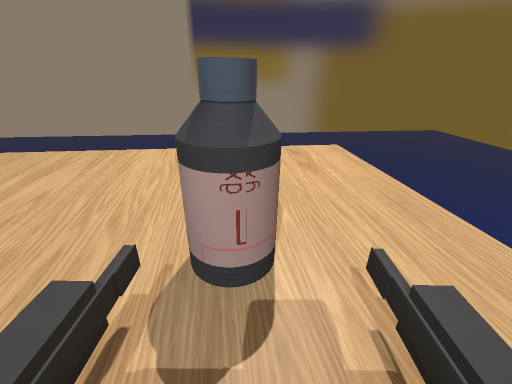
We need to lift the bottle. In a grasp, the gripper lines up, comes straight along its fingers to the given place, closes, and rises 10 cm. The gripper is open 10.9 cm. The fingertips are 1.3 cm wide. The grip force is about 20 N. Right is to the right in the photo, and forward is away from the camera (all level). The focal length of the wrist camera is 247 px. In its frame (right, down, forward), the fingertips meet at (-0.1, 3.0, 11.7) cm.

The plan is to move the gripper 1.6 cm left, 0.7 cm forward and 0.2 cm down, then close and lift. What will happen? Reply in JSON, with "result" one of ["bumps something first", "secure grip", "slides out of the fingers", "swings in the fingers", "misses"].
{"result": "misses"}

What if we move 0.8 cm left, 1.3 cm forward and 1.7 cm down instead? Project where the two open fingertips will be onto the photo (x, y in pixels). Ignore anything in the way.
(138, 263) and (337, 265)

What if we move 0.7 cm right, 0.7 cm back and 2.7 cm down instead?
(157, 308) and (377, 311)

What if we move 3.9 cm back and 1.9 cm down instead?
(102, 367) and (400, 370)

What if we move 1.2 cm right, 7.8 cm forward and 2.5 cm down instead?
(201, 214) and (336, 216)
